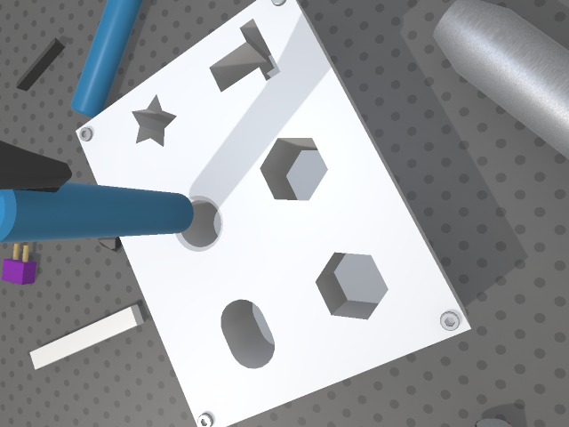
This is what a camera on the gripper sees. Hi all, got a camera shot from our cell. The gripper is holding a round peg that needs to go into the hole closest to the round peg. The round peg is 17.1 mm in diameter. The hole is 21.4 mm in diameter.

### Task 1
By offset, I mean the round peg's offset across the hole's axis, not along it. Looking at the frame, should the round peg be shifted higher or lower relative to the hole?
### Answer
Lower

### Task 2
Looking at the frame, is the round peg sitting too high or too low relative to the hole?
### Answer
Too high

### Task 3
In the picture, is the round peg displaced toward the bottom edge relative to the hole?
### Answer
No

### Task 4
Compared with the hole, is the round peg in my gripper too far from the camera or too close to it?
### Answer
It's too far from the camera.

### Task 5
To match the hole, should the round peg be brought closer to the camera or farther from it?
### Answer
Closer

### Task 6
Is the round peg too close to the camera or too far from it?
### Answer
Too far
